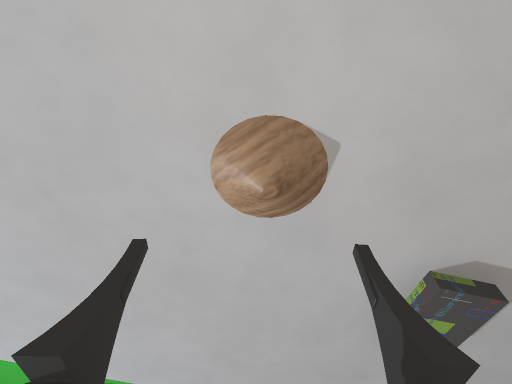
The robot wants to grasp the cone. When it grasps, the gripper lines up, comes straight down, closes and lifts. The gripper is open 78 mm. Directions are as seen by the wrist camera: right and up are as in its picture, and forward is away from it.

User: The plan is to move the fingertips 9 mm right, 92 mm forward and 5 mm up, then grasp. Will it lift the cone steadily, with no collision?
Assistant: No
